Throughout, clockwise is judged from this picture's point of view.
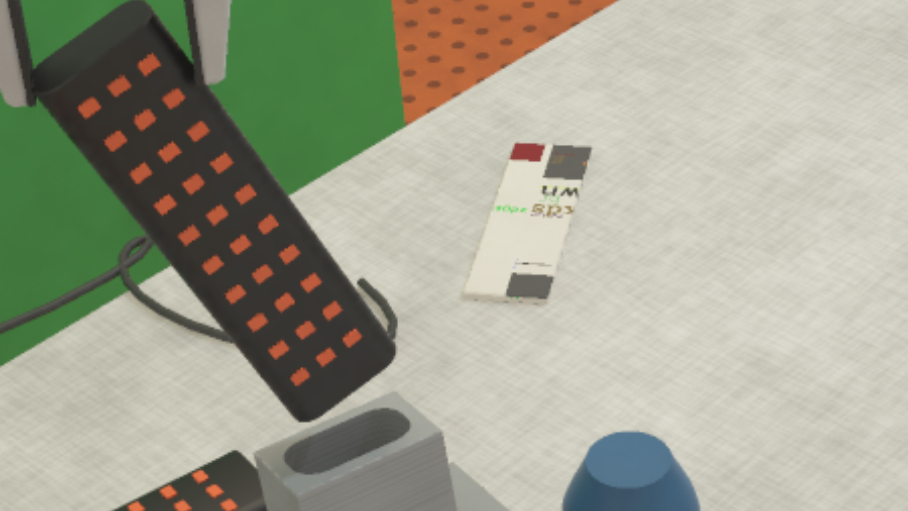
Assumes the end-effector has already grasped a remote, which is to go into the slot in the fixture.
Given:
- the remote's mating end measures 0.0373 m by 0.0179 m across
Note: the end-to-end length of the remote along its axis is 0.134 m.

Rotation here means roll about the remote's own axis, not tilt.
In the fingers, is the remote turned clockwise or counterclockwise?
counterclockwise

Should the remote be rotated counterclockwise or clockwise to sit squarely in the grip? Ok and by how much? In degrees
16° clockwise
